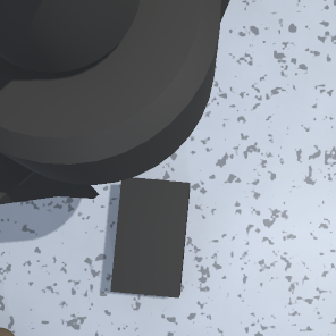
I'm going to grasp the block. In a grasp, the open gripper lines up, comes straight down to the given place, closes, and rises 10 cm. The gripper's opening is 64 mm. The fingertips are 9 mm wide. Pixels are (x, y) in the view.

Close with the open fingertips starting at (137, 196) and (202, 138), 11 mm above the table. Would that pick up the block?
No
